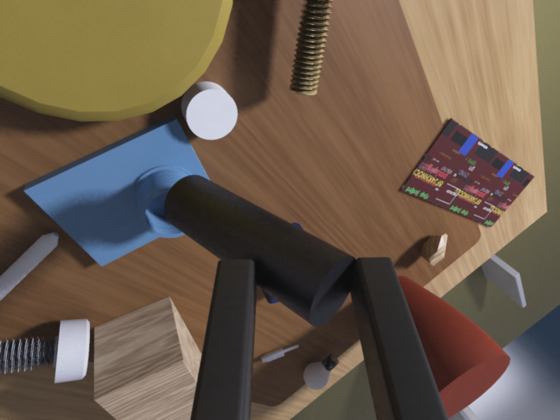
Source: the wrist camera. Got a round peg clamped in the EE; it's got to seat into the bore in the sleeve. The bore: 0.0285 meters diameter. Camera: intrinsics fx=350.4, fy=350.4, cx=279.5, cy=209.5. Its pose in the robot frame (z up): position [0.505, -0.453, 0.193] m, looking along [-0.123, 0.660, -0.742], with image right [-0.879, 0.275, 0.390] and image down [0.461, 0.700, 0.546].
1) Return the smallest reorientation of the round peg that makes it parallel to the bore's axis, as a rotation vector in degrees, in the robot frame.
[5, 24, 0]
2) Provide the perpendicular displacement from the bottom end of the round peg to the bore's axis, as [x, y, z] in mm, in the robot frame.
[12.6, 12.8, 0.0]
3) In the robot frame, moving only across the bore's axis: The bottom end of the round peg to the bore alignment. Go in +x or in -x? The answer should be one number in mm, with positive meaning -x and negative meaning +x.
-13
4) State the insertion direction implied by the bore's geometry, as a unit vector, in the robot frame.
[0.00, 0.00, -1.00]
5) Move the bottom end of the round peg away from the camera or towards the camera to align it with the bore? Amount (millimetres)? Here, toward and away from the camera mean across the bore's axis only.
15 mm away
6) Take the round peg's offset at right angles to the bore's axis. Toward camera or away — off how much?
15 mm toward the camera.
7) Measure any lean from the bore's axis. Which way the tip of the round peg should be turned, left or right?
It should be turned to the right.
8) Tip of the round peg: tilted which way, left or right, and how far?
24° to the left
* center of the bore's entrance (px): (173, 213)
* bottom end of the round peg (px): (189, 201)
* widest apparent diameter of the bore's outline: 54 px
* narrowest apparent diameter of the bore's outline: 42 px
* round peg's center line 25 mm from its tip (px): (221, 221)
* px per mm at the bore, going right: 1.9
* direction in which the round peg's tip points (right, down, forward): [-0.73, -0.37, 0.57]
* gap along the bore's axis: 16 mm
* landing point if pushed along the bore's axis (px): (183, 185)
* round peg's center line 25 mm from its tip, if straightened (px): (200, 231)
